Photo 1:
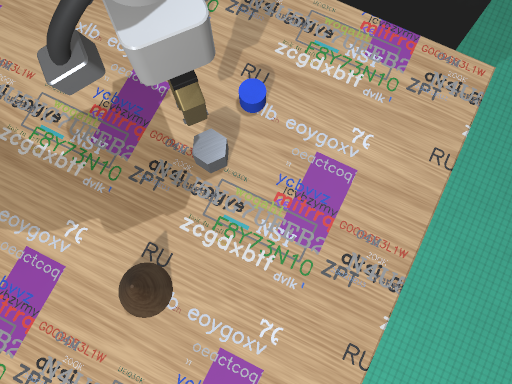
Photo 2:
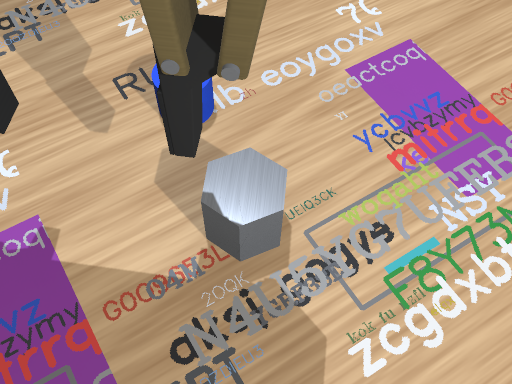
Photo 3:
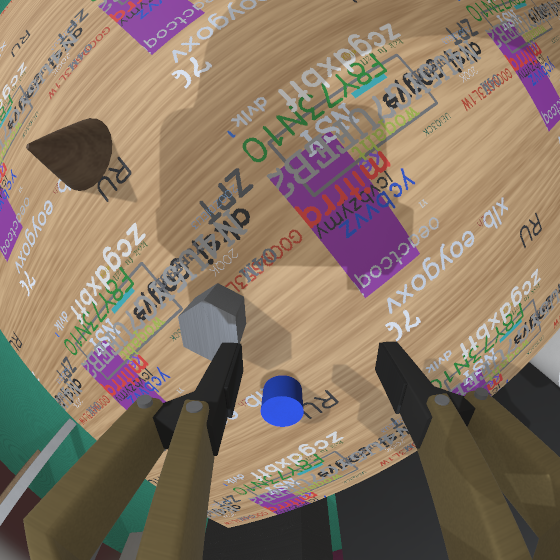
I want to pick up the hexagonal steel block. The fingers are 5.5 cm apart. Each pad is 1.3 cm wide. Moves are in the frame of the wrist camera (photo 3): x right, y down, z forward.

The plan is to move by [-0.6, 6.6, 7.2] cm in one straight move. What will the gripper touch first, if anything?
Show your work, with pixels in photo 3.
Path of the gripper's tip: [311, 358] to [289, 418]
Height above the table: 5.9 cm to 0.7 cm
Nothing is in the way.
Answer: Nothing

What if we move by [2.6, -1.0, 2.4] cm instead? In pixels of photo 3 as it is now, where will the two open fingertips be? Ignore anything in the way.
[302, 324] and [408, 321]

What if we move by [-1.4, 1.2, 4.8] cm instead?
[229, 354] and [324, 355]

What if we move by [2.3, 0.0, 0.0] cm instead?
[299, 357] and [424, 352]
